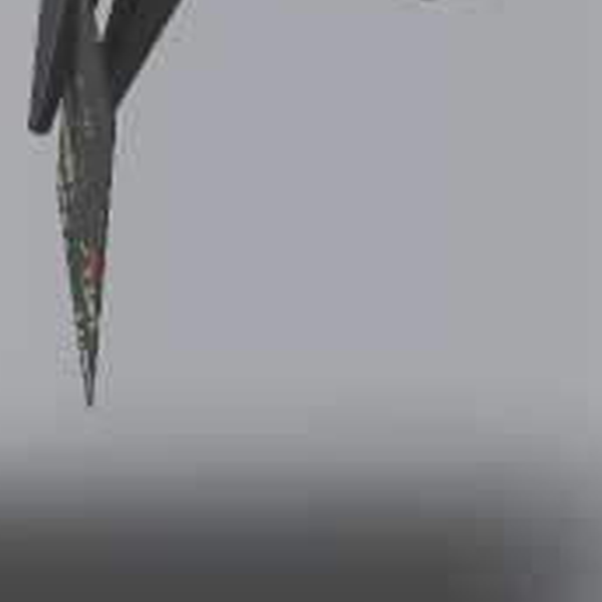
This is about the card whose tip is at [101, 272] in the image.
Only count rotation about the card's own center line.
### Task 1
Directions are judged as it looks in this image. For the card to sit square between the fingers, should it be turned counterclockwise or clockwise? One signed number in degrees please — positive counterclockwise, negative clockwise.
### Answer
-22

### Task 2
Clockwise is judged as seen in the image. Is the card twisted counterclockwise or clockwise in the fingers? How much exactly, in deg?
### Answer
Counterclockwise, 22°

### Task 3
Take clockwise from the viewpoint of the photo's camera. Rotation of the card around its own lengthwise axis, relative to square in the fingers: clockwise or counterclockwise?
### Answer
Counterclockwise
